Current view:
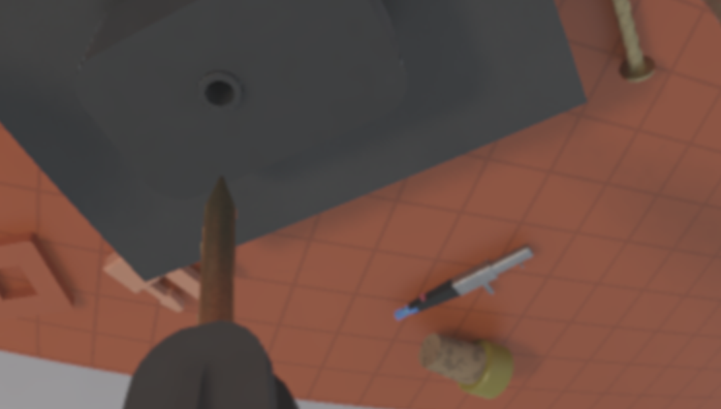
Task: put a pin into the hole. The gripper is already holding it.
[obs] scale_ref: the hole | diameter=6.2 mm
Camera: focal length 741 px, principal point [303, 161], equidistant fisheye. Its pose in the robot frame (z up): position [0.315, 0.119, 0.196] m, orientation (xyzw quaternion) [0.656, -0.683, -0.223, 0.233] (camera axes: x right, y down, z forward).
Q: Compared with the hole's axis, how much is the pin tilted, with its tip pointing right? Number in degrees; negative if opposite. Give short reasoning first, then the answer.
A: Tip at [221, 177]
30 mm back along its center line: [216, 306]
If it were straight, that would be at [210, 300]
The difference has a component of 6.5 px right
At about 6.51 px/mm, that's 6.5 / 6.51 = 1.0 mm
Its back end leans asin(1.0 / 30) = 2° that way, so its tip points left
=> -2

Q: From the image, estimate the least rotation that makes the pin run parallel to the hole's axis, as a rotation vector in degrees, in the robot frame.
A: [-1, 3, 0]

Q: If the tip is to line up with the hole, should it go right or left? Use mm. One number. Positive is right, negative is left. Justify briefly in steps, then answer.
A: Tip at [221, 177], hole at [219, 93]
Gap along the axis ≈ 22.9 mm
Pushed straight in, it lands at [228, 108]
Its miss has a component of 10.4 px right
Scale that way ≈ 4.84 px/mm
Offset = 10.4 / 4.84 = 2.1 mm
=> -2.1

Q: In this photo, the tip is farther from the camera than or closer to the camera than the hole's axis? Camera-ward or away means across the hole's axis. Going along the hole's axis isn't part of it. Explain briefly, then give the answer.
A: Tip at [221, 177], hole at [219, 93]
Gap along the axis ≈ 22.9 mm
Pushed straight in, it lands at [228, 108]
Its miss has a component of 13.9 px farther from the camera
Scale that way ≈ 4.05 px/mm
Offset = 13.9 / 4.05 = 3.4 mm
=> Farther

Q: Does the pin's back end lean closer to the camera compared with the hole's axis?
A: No

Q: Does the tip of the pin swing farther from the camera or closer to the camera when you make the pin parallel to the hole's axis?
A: Farther

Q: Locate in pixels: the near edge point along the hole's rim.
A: [221, 80]

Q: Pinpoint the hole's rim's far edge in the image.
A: [218, 105]

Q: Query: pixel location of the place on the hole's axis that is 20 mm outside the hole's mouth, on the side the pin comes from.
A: [212, 152]

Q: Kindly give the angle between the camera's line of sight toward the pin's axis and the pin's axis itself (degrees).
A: 42°

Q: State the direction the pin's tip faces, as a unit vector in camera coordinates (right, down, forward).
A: [-0.05, -0.65, 0.76]

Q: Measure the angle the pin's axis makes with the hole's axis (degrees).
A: 3°
